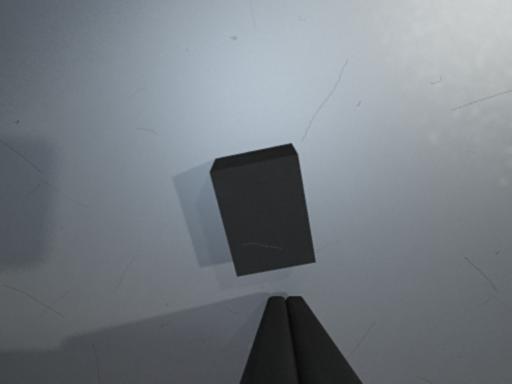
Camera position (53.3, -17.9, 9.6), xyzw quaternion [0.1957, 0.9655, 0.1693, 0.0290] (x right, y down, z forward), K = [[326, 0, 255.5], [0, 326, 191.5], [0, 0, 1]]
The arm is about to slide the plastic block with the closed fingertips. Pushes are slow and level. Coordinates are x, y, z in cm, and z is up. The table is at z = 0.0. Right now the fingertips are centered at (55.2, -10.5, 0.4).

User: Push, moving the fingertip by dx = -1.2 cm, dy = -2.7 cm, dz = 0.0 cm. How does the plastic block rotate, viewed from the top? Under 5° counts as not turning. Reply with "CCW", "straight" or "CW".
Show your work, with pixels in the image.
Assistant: The push goes from (285, 309) to (291, 232).
In the image, it goes mostly up.
The center of mass is at (264, 209).
The push's line passes right of the center of mass.
Pushing up, right of the center of mass, turns it counterclockwise.
Answer: CCW
